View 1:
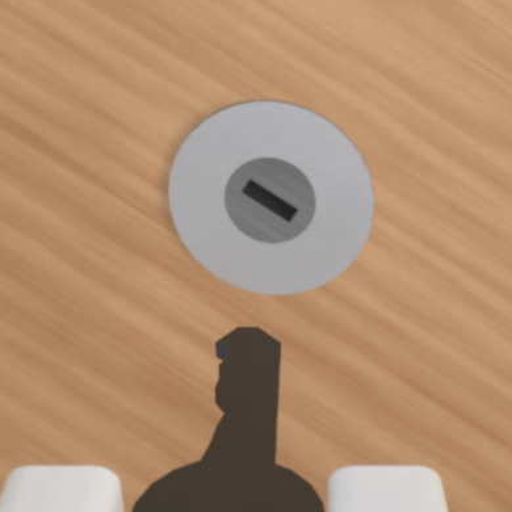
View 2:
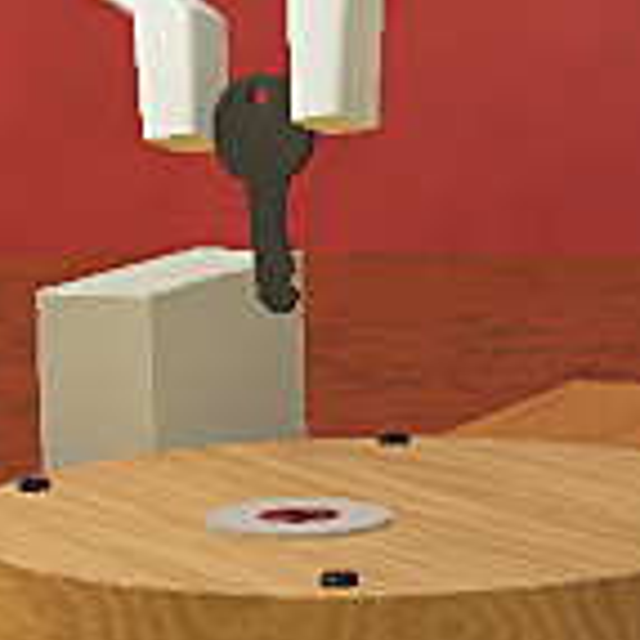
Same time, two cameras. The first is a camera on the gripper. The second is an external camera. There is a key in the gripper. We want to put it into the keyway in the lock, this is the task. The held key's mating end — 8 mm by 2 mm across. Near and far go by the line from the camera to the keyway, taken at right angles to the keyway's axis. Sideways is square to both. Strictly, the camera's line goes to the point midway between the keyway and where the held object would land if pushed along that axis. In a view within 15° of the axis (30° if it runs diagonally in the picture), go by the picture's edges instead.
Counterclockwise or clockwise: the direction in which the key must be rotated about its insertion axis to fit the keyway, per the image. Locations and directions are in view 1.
clockwise

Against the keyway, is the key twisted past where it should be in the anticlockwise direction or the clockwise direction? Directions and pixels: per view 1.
anticlockwise

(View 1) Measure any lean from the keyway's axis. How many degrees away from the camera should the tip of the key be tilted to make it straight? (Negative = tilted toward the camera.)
1.9°

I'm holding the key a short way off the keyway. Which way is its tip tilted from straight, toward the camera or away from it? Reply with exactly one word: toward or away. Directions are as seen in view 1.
toward

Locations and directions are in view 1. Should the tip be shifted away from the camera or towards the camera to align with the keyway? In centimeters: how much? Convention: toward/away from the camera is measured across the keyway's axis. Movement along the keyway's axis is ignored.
0.1 cm towards

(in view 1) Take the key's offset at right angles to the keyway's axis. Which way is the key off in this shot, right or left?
It's off to the right.

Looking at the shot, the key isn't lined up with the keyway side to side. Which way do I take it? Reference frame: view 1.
Left

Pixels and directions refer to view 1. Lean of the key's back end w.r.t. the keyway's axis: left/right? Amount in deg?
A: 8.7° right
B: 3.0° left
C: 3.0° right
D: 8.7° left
A

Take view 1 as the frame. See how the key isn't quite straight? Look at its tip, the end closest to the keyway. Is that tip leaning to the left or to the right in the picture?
Left
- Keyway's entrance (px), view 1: [269, 200]
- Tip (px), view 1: [247, 333]
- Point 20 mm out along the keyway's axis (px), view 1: [243, 262]
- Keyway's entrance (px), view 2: [299, 515]
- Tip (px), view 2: [282, 313]
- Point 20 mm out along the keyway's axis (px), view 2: [296, 398]
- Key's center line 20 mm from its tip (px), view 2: [270, 195]
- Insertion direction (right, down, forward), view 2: [0.03, 0.99, 0.14]
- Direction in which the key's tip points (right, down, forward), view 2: [0.10, 0.99, 0.00]
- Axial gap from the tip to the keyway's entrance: 3.4 cm
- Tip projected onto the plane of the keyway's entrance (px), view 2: [287, 511]
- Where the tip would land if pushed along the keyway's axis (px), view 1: [291, 214]

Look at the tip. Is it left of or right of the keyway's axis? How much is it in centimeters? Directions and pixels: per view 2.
0.2 cm left
